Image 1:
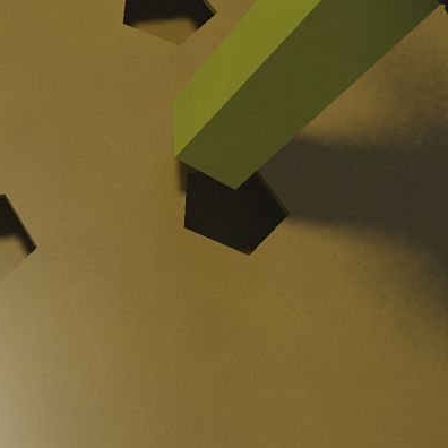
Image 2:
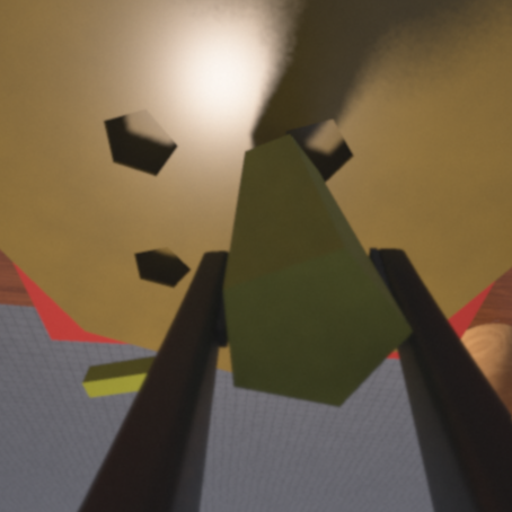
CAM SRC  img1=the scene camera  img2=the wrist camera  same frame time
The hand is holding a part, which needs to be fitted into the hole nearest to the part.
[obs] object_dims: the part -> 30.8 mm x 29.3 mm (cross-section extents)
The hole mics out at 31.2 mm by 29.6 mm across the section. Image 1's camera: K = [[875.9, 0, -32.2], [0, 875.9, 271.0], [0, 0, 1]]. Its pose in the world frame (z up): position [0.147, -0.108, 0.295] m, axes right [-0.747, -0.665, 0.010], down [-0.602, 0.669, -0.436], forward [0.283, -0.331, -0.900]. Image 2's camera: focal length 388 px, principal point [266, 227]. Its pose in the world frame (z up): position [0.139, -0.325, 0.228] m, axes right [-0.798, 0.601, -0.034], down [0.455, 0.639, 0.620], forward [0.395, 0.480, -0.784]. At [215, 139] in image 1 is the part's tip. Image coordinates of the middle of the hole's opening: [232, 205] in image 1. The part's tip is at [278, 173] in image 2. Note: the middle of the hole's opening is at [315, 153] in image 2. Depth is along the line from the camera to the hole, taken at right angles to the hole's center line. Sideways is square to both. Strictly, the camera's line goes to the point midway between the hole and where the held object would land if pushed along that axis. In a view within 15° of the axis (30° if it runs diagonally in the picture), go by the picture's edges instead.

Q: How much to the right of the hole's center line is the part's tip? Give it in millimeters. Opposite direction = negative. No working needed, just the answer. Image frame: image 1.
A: -12
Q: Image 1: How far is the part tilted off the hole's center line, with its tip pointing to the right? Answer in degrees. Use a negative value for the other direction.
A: -14
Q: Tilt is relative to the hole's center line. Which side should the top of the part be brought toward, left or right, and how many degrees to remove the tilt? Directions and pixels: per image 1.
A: Left, 14°
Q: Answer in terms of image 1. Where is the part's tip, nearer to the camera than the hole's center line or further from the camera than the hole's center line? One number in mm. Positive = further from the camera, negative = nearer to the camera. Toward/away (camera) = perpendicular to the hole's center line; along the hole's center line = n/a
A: 10
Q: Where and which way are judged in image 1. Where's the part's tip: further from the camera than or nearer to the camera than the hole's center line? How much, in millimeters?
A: Further, 10 mm
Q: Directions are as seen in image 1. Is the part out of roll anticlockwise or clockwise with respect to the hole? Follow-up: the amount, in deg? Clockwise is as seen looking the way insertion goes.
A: Anticlockwise, 5 degrees
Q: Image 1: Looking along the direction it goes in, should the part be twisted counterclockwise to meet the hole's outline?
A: No.
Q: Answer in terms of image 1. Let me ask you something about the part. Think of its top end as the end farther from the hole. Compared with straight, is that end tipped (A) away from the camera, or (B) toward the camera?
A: A
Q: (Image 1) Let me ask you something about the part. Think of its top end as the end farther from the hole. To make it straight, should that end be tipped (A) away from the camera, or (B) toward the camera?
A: B
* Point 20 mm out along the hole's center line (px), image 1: [253, 166]
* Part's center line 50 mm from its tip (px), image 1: [330, 21]
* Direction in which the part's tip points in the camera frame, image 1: [-0.29, 0.42, 0.86]
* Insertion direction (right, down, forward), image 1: [-0.01, 0.44, 0.90]
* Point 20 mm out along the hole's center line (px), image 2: [318, 178]
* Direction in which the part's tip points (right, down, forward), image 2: [-0.02, -0.38, 0.92]
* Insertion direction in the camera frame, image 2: [0.03, -0.62, 0.78]
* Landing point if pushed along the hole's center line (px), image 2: [278, 159]
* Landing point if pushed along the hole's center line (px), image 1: [205, 161]
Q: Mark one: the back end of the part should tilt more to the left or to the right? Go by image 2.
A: left
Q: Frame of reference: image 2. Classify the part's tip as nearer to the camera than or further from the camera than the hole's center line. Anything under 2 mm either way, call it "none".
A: none
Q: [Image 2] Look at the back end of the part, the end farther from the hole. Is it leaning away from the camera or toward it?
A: Toward it
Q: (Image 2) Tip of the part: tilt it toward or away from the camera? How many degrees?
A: Toward, 16°
